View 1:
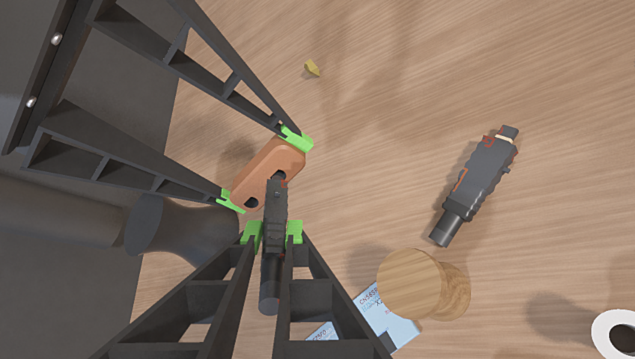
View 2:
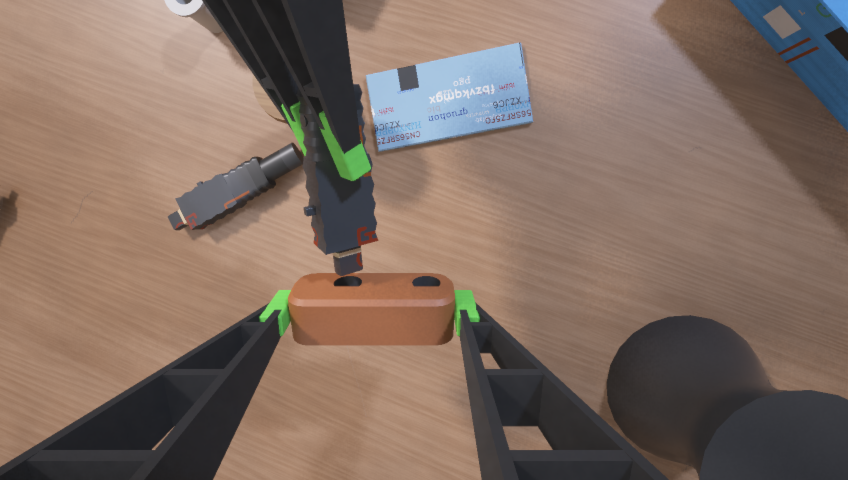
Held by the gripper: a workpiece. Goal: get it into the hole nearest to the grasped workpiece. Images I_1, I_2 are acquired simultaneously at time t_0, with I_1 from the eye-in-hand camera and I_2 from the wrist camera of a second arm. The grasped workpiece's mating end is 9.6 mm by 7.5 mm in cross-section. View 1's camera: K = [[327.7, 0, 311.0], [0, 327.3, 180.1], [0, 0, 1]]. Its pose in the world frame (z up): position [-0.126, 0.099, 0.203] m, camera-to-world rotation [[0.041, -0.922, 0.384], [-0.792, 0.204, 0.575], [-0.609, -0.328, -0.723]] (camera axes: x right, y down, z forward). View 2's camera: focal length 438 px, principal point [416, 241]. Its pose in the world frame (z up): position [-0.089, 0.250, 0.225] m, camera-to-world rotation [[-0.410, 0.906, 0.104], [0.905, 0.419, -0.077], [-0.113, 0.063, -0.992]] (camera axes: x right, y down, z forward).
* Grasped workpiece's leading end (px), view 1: [276, 181]
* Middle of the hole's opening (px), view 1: [278, 175]
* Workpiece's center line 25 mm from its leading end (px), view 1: [275, 211]
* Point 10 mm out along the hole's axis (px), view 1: [277, 186]
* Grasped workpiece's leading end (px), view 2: [349, 270]
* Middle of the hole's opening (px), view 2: [347, 282]
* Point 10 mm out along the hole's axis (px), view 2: [346, 256]
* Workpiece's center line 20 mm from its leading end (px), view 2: [343, 215]
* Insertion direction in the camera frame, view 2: [0.00, 0.92, 0.40]
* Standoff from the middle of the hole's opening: 5 mm
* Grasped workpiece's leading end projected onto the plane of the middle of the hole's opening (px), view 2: [349, 283]
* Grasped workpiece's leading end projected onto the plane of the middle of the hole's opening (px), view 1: [276, 176]

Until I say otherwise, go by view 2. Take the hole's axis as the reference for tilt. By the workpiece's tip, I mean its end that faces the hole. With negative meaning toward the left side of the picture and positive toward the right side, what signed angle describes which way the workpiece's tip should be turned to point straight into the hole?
-2°

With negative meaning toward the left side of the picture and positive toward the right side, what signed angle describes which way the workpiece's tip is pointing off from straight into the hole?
+2°

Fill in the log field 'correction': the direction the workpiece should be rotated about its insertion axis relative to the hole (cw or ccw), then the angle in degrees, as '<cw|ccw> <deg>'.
cw 32

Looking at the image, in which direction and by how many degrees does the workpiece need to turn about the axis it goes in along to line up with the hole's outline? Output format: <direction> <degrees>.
clockwise 32

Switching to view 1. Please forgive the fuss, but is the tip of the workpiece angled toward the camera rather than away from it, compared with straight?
No
